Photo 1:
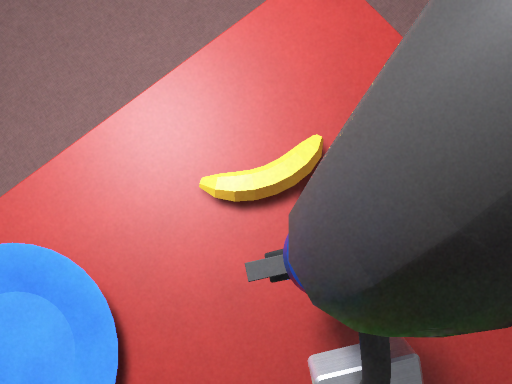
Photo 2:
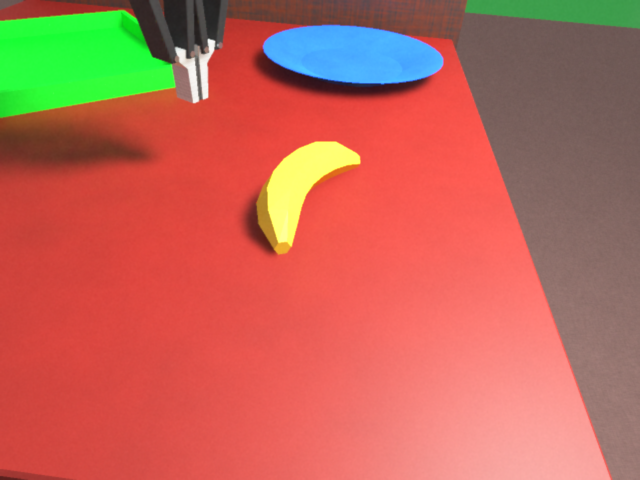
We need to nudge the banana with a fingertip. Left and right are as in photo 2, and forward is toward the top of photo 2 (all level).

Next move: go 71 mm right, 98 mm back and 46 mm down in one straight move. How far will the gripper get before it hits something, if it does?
About 98 mm
